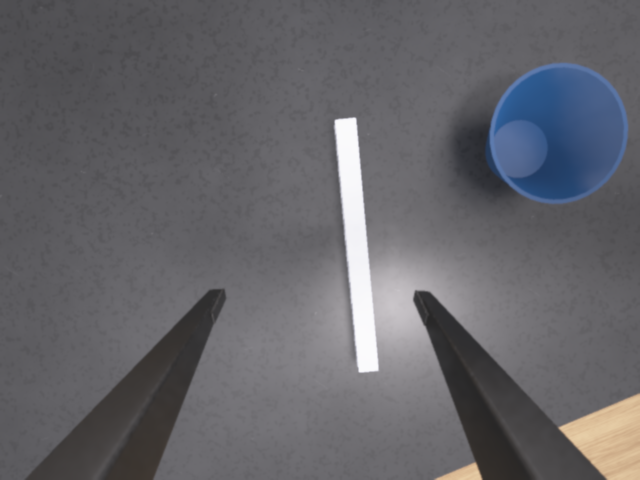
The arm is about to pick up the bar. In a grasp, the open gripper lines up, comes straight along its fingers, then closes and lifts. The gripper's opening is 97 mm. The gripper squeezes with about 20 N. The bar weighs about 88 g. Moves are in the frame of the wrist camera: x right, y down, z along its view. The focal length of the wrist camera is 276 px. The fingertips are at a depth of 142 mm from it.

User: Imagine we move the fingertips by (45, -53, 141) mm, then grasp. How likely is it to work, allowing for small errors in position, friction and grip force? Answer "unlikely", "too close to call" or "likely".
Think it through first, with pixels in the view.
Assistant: Open fingertips: (316, 215) and (410, 216)
Their height above the table: 13 mm
Way in: clear.
The fingers overlap it by 8 mm from their tips.
Width at the pads: 19 mm
Once gripped, the pads press on it head-on.
Weight: about 88 g
Center of mass: (356, 247)
The pads can hold that.
Answer: likely

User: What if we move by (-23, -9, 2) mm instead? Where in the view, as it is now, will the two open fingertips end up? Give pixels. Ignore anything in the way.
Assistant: (182, 274) and (368, 276)

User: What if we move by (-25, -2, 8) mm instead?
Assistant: (185, 286) and (363, 288)
